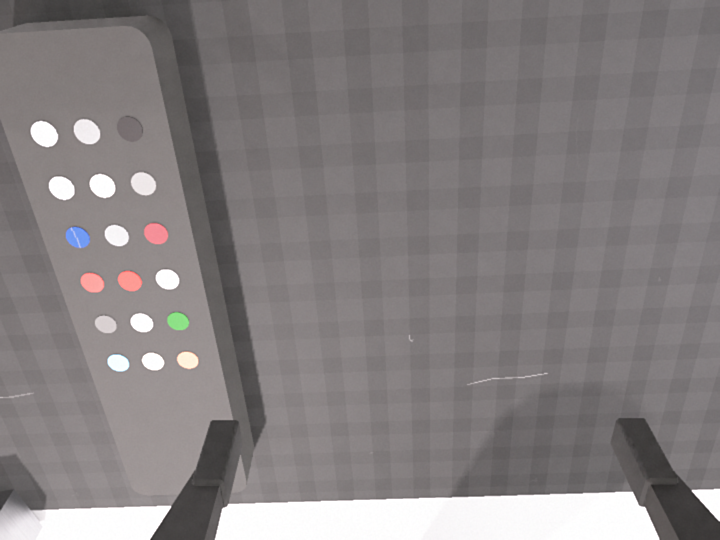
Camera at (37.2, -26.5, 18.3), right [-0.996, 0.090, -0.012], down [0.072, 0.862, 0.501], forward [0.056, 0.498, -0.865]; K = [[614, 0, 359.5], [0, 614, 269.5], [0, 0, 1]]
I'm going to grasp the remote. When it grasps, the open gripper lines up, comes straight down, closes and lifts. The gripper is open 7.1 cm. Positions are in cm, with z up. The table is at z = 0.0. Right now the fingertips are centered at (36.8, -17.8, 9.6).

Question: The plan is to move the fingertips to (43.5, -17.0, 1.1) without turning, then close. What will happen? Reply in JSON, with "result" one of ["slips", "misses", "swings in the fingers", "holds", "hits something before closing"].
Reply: {"result": "hits something before closing"}

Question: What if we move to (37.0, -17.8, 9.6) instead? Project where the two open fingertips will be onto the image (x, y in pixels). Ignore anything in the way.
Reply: (233, 432) and (603, 430)

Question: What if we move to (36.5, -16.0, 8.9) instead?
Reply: (277, 467) and (604, 466)

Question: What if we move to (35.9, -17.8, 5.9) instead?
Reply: (307, 319) and (600, 317)

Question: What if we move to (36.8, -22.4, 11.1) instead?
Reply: (160, 266) and (691, 261)

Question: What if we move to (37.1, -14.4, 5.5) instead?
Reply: (280, 414) and (536, 413)

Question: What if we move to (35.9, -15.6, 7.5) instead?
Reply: (311, 431) and (609, 430)
